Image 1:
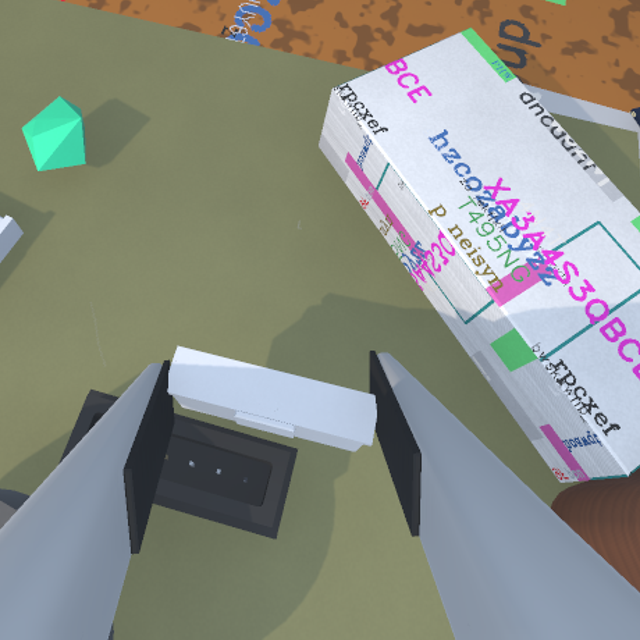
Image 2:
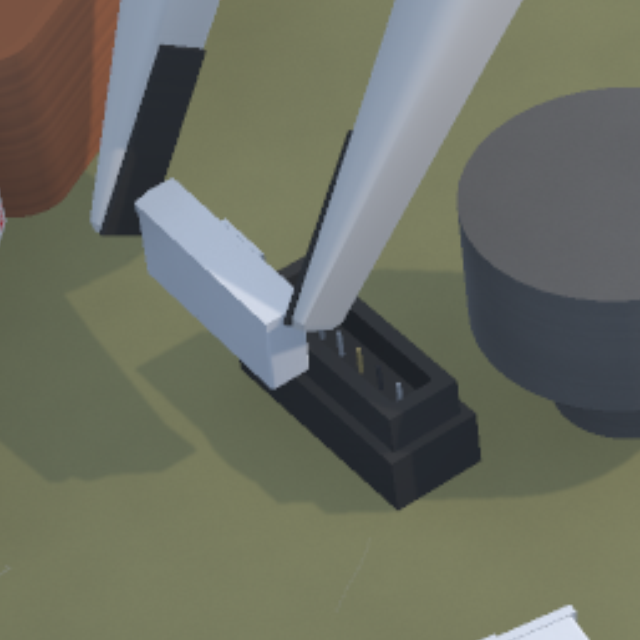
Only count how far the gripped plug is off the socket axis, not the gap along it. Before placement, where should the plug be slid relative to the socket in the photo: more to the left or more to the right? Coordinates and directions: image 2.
It should be slid more to the right.
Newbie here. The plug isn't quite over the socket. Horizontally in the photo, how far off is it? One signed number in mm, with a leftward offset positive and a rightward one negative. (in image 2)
+20.7 mm
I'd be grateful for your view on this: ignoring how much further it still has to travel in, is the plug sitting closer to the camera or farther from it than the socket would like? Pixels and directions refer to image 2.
farther
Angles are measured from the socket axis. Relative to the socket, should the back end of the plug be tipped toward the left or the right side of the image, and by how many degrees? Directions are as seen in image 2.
Toward the left side, 2 degrees
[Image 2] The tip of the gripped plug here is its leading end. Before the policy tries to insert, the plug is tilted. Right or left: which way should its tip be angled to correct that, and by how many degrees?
Right, 2 degrees
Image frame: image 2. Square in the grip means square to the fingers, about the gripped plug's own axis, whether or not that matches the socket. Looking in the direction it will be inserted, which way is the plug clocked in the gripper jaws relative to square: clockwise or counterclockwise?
Clockwise
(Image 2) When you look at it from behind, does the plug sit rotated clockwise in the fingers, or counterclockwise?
clockwise
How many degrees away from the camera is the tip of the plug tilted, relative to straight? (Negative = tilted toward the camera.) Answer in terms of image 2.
4°
